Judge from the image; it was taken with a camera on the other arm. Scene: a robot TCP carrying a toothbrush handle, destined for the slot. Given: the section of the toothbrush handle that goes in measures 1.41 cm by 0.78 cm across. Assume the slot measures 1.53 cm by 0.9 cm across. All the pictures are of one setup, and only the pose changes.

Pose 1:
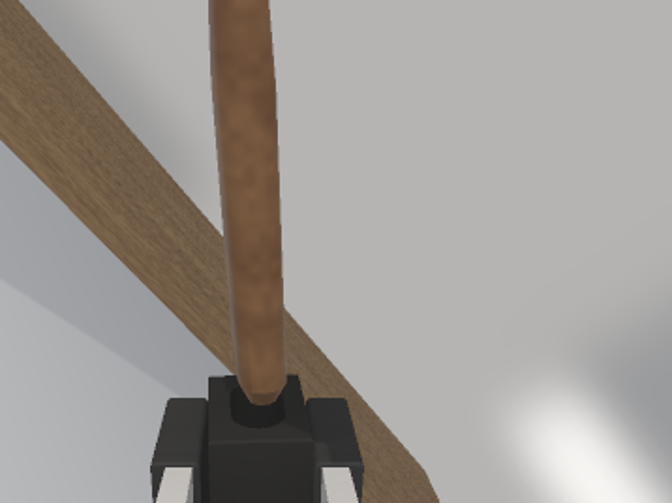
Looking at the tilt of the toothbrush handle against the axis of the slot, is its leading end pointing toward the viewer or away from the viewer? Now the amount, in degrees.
Away, 3°

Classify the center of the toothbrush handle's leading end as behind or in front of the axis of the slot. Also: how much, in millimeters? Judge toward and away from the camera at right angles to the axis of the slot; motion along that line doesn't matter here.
Behind, 2 mm

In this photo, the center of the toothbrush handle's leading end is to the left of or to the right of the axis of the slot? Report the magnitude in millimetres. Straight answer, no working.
Right, 1 mm
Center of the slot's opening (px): (257, 404)
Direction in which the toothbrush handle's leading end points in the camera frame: [0.05, 0.83, 0.56]

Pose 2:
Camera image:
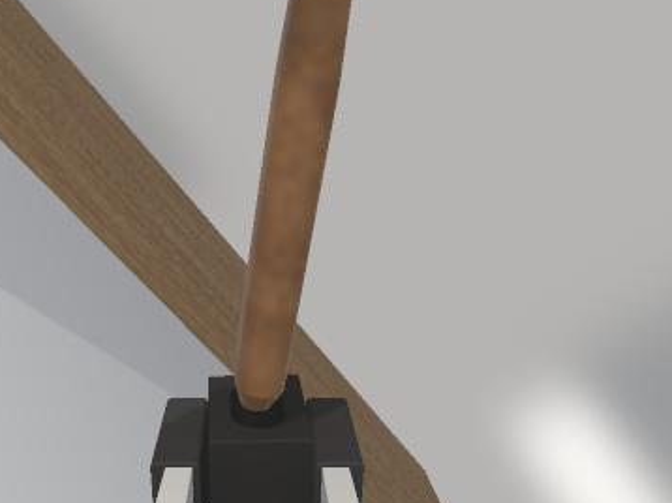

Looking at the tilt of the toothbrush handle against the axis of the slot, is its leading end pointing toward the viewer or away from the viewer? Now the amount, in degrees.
0°

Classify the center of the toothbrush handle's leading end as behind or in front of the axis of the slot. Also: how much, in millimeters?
In front, 3 mm

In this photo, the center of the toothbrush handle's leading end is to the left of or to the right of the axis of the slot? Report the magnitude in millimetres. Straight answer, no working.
0 mm
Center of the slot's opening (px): (257, 404)
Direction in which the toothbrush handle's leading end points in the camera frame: [-0.14, 0.85, 0.50]

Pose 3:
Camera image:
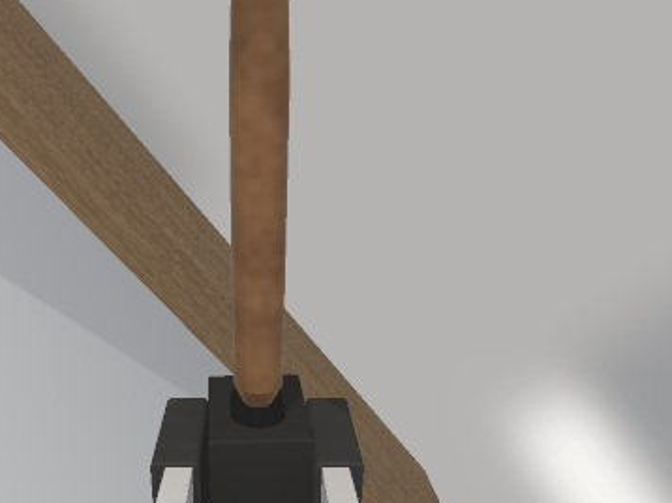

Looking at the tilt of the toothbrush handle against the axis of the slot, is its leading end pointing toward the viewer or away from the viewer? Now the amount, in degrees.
0°

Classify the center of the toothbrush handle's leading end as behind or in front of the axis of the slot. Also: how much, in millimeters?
0 mm

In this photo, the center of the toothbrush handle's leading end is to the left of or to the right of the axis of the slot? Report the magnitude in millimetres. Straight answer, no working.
0 mm
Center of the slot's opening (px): (257, 404)
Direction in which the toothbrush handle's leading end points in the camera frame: [0.00, 0.86, 0.51]
